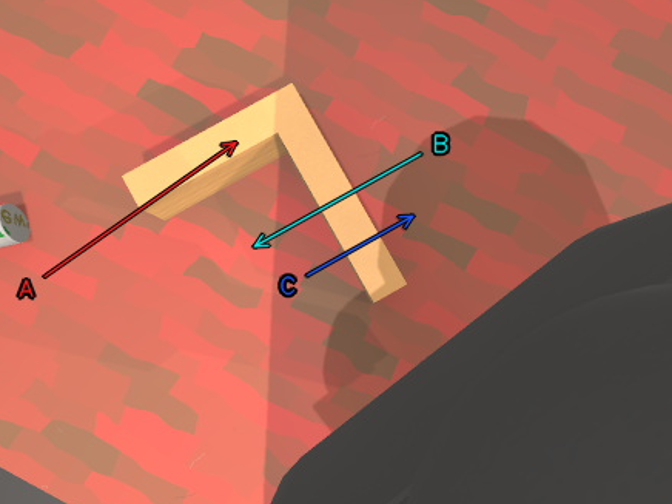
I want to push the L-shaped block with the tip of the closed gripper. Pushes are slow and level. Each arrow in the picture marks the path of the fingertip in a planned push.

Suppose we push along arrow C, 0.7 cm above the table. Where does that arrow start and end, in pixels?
From (306, 275) to (412, 216)

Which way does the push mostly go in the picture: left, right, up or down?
right

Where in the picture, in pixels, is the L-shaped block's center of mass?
(283, 184)

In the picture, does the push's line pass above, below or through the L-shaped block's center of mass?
Below it

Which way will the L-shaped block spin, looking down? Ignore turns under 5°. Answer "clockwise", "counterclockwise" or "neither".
counterclockwise
